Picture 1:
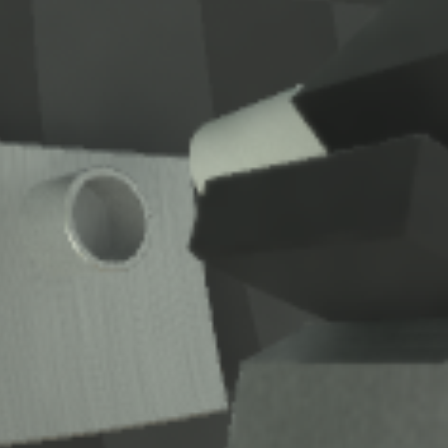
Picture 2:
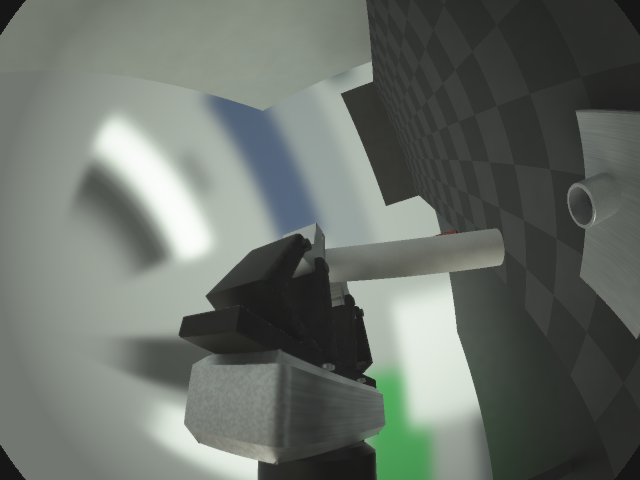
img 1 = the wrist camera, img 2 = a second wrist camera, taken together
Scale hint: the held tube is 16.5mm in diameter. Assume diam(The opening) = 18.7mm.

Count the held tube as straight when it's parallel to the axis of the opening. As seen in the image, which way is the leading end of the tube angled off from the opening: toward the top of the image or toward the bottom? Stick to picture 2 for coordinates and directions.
bottom
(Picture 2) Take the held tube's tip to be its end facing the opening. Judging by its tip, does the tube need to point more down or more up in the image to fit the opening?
up
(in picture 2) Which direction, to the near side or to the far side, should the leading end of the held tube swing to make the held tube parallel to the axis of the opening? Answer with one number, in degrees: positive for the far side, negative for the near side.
0.5
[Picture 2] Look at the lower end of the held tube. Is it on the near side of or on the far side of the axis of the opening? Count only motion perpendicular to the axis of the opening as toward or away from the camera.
far side
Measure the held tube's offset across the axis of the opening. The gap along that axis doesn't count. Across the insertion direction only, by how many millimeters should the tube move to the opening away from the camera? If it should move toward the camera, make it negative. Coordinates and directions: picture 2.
-5.8 mm
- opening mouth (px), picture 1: (109, 218)
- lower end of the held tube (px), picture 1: (225, 170)
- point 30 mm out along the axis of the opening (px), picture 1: (181, 205)
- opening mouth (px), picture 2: (580, 206)
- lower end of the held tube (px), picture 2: (497, 246)
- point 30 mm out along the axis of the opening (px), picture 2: (540, 223)
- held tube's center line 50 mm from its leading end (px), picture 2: (392, 259)
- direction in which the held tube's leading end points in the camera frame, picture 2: [0.92, -0.12, -0.37]
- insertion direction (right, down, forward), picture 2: [0.90, -0.29, -0.33]
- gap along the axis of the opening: 53.4 mm
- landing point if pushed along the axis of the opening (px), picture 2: (576, 214)
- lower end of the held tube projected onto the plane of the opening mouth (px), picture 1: (86, 202)
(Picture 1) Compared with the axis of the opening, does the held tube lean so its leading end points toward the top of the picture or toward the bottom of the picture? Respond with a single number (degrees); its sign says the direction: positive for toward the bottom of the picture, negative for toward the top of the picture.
4.4
